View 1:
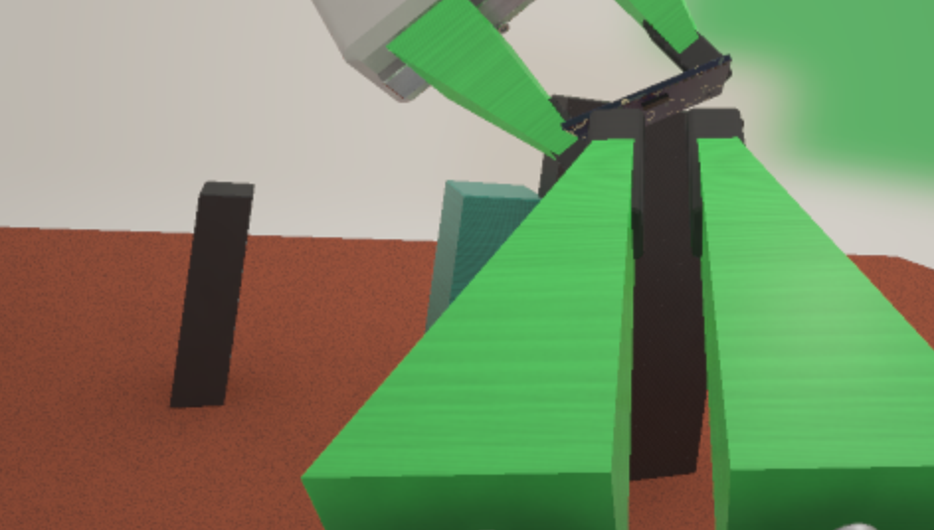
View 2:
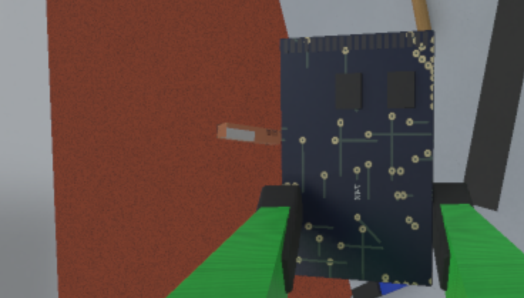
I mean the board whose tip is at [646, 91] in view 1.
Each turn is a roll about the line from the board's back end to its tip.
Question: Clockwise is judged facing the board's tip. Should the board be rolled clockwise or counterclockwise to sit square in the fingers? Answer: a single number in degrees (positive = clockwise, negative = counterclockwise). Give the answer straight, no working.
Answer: -17.9
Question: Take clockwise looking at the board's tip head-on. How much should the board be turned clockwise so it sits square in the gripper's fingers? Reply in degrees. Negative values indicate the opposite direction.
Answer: -17.9
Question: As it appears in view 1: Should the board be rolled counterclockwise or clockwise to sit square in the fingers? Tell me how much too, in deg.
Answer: Counterclockwise, 17.9°
